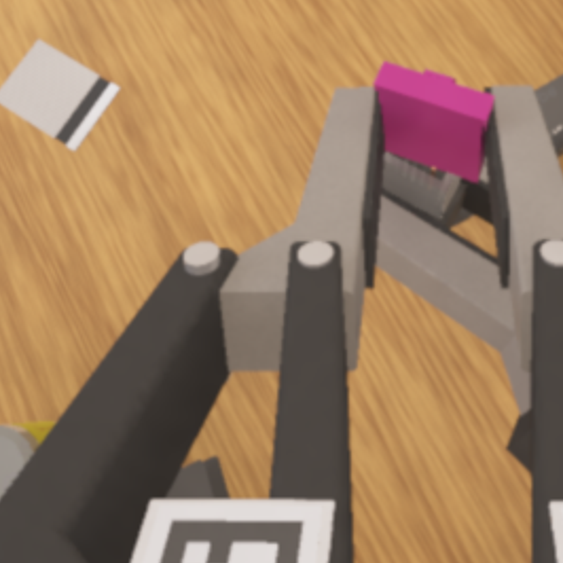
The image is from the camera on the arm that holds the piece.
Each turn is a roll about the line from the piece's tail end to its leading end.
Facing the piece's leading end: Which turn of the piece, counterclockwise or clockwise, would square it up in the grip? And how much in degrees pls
21 deg clockwise
